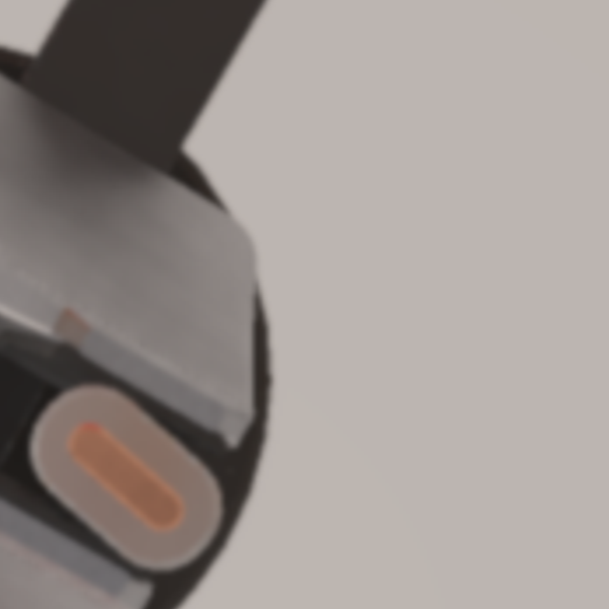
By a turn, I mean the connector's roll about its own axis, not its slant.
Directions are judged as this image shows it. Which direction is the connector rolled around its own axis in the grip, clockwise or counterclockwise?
Clockwise
